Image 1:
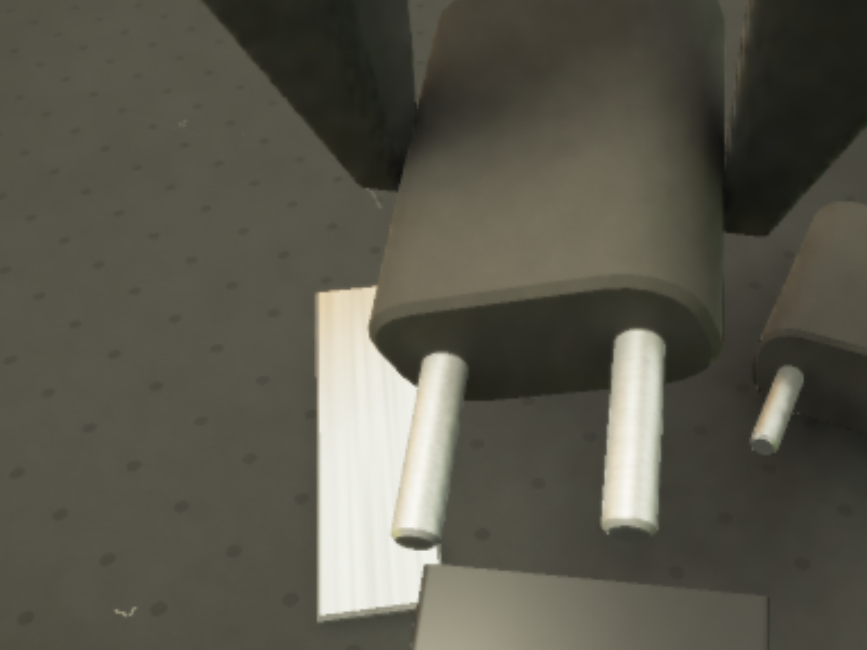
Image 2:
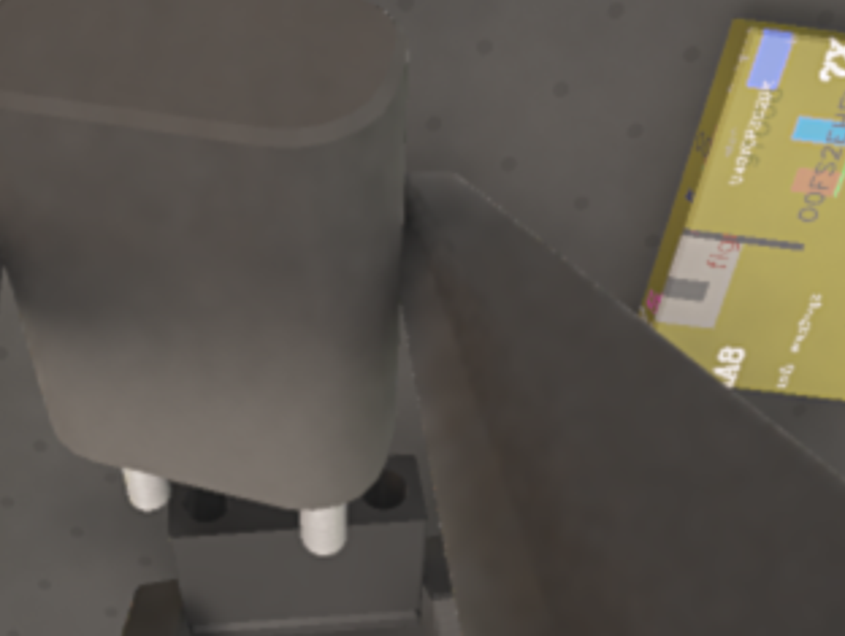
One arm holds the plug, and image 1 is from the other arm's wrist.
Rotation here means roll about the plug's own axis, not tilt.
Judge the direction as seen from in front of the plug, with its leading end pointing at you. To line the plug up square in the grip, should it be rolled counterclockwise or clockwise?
clockwise
